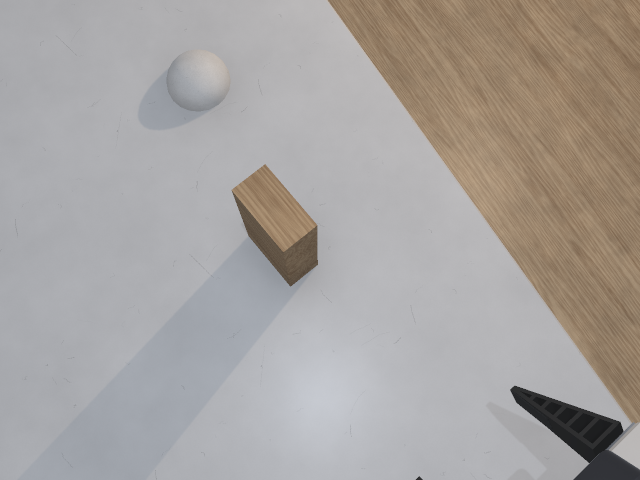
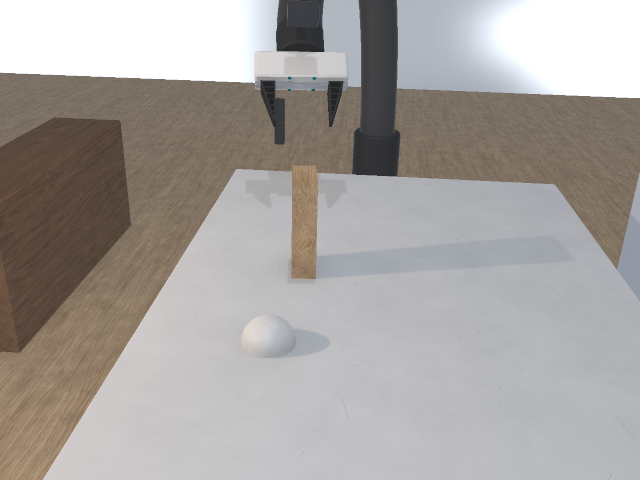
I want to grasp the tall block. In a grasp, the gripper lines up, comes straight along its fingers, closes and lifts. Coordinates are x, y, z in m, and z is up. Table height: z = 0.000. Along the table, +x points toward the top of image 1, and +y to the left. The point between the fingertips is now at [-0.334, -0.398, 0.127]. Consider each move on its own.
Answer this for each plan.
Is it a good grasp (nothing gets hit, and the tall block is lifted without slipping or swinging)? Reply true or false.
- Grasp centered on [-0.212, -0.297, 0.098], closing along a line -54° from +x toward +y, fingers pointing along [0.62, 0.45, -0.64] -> true
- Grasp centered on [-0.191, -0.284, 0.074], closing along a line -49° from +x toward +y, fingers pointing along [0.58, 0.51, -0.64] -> true
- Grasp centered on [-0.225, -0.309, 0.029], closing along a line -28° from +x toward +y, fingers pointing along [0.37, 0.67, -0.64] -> false
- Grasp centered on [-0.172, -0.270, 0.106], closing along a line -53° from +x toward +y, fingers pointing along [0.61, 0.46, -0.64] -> true
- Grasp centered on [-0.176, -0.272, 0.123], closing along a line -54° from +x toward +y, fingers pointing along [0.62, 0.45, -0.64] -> false
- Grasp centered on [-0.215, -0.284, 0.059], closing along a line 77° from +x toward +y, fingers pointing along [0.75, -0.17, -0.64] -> false
